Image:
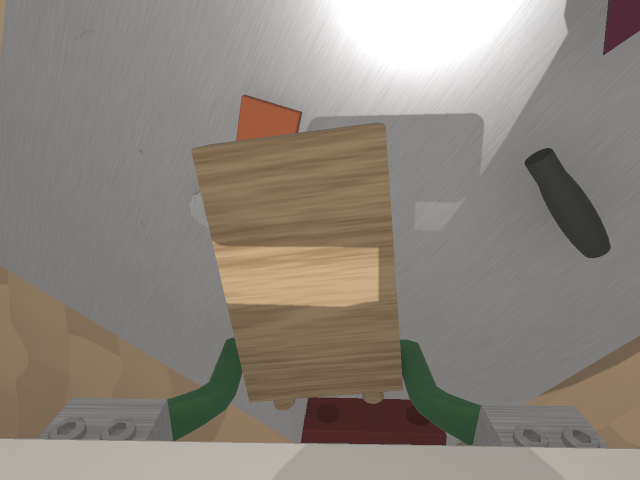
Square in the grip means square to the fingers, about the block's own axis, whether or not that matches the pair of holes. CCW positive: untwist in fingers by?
+2.0°
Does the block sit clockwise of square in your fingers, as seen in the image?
Yes
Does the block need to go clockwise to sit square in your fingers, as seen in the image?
No
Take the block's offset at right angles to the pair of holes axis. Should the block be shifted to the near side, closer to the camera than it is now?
Yes
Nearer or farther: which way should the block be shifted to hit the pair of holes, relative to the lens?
Nearer
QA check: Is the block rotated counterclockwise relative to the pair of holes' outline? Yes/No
Yes
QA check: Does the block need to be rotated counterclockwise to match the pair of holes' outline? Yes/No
No
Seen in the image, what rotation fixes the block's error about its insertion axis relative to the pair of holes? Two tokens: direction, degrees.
clockwise 2.5
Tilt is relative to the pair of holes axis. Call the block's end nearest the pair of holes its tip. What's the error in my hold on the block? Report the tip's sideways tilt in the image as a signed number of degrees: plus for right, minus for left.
4.9°
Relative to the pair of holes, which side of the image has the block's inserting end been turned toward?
Right
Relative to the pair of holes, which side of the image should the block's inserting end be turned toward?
Left
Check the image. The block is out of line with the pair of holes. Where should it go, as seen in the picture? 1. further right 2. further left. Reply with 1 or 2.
1
